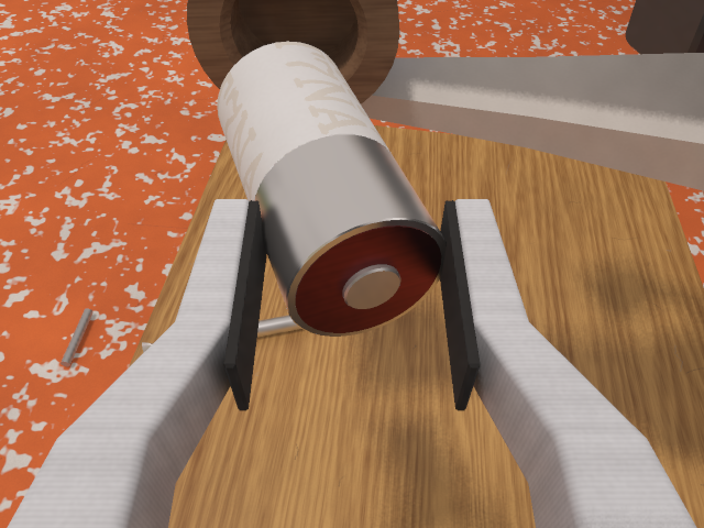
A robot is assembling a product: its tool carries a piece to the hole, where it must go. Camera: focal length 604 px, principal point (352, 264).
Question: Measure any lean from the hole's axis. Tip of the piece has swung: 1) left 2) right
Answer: 1

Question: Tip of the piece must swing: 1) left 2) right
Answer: 2

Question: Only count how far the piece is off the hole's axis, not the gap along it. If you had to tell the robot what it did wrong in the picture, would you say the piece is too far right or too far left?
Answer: I'd say it's too far left.

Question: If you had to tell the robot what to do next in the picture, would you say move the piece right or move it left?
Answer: I'd say move it right.

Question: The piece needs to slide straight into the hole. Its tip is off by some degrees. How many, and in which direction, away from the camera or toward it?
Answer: 5 degrees, away from the camera.

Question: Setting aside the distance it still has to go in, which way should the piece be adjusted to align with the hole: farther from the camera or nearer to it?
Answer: Nearer

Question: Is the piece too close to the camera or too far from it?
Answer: Too far
